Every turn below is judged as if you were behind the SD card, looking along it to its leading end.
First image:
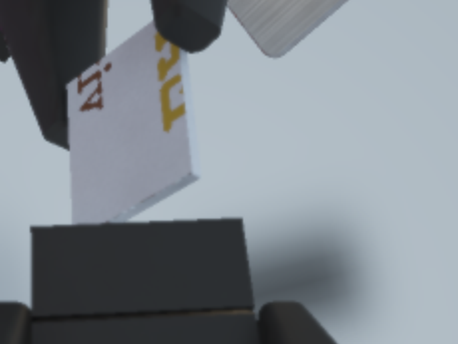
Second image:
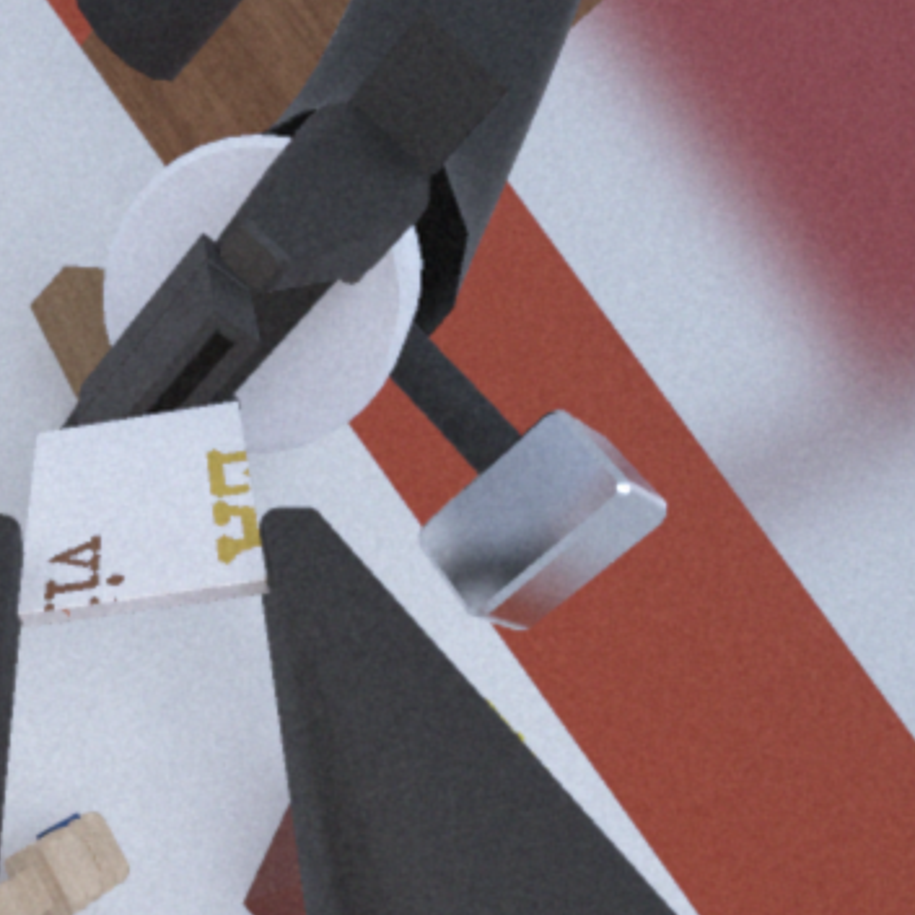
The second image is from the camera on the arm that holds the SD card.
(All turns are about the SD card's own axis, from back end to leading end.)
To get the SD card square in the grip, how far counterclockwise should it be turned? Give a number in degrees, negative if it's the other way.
-9
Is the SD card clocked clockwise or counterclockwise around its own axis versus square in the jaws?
Counterclockwise
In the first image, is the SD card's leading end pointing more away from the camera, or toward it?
Toward
